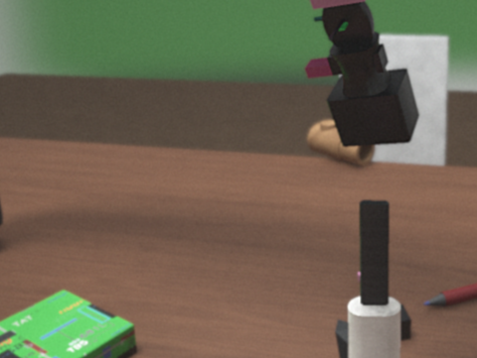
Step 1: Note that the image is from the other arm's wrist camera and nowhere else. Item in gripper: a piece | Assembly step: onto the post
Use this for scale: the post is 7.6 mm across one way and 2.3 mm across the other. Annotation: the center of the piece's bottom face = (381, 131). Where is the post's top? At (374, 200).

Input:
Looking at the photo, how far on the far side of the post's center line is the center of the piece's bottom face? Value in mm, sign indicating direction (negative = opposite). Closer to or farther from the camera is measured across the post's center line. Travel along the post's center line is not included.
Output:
+0.1
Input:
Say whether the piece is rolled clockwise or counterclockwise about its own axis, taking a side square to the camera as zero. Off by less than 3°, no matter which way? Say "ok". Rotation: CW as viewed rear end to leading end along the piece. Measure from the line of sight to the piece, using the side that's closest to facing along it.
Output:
Clockwise
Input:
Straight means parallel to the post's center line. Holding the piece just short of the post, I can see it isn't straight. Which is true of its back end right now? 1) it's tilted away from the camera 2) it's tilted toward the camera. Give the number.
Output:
2
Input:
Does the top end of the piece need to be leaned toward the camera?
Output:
No
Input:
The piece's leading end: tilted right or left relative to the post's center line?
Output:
Right
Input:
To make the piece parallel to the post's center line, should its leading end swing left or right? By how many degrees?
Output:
Left, 14.6°
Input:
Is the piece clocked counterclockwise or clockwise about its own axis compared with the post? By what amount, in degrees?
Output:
Clockwise, 15.5°
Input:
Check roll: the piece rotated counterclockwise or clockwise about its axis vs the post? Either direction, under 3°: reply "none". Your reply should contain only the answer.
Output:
Clockwise
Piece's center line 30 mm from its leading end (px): (347, 19)
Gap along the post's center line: 18.4 mm
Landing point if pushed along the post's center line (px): (381, 200)
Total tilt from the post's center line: 21.7°
